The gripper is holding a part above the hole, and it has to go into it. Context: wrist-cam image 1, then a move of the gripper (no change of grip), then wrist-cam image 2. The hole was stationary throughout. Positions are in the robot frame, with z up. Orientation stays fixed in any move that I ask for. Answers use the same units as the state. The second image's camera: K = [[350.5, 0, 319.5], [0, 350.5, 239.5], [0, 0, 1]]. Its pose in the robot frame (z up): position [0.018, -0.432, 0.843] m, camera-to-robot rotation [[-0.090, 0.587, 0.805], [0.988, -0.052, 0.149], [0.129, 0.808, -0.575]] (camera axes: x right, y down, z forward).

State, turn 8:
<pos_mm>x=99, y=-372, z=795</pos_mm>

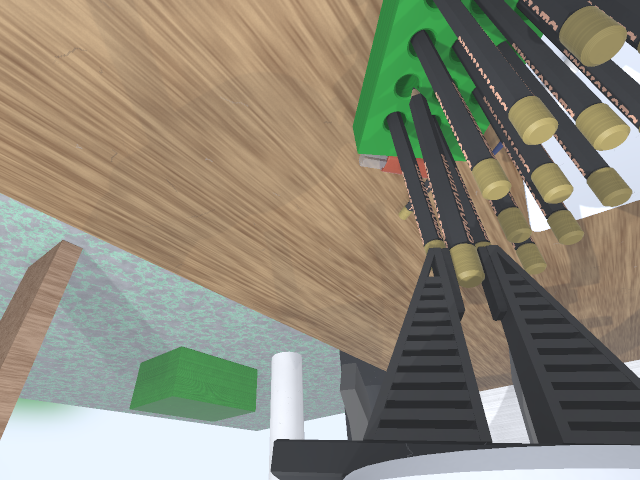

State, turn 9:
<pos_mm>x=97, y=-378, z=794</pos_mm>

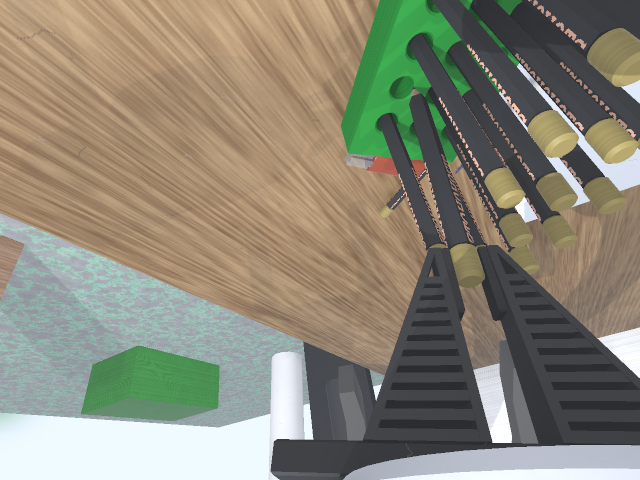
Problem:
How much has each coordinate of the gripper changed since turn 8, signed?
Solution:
x=-2, y=-6, z=-1
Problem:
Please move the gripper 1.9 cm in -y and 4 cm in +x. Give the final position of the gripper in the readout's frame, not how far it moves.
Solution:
x=137, y=-397, z=794
